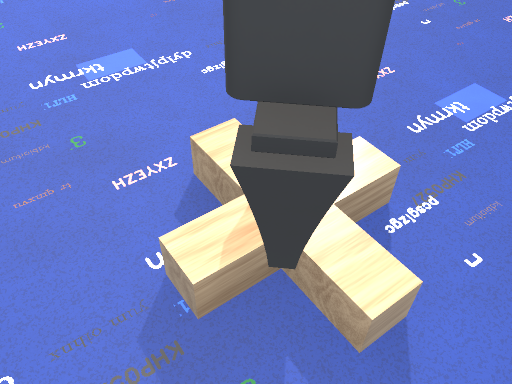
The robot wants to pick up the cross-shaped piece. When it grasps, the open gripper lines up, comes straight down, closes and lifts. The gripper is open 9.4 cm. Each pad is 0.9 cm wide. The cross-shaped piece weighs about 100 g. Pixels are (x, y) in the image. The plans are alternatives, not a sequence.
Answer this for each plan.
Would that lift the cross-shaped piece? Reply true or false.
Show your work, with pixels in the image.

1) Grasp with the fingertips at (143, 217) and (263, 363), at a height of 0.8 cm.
Way in: clear.
The fingers overlap it by 1.9 cm from their tips.
Width at the pads: 2.8 cm
Once gripped, the pads press on it head-on.
Weight: about 100 g
Center of mass: (287, 217), 5.3 cm horizontally from the middle of where it's gripped
The pads can hold that.
Answer: true

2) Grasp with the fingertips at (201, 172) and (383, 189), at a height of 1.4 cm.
Way in: a finger hits the cross-shaped piece at (389, 172).
Answer: false
